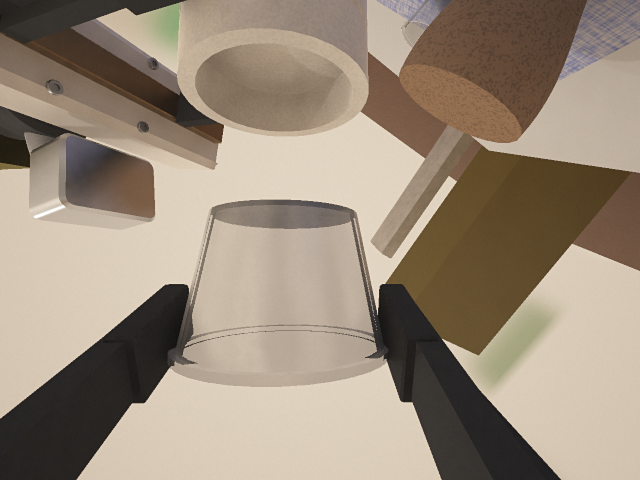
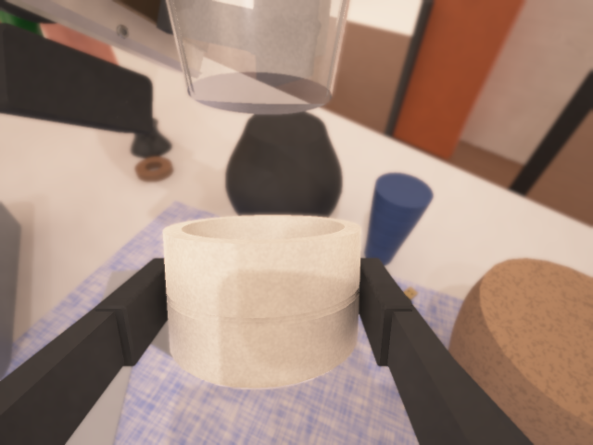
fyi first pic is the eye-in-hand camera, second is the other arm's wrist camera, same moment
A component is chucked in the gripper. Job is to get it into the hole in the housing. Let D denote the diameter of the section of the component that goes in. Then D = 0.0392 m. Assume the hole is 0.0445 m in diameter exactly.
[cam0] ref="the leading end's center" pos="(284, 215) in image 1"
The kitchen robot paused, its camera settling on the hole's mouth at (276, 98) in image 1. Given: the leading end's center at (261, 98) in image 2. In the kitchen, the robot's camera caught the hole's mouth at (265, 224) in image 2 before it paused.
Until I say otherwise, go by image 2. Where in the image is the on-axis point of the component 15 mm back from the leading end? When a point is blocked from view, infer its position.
(260, 40)

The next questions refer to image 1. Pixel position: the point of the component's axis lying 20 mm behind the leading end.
(284, 290)

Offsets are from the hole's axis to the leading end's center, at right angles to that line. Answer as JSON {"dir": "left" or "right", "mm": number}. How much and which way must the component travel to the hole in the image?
{"dir": "left", "mm": 2.7}

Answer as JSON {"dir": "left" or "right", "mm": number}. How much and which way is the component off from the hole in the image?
{"dir": "right", "mm": 2.7}

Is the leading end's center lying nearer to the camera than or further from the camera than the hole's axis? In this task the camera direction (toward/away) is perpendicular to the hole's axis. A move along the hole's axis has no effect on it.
Nearer

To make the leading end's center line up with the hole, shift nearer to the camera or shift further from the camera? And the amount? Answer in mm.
2.8 mm further

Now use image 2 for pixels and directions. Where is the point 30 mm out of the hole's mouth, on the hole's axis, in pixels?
(263, 114)

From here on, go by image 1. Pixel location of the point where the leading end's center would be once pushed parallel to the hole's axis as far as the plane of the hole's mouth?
(286, 93)

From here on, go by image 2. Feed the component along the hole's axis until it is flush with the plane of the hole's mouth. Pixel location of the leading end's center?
(263, 223)

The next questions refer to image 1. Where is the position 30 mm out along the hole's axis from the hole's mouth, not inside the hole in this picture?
(275, 199)
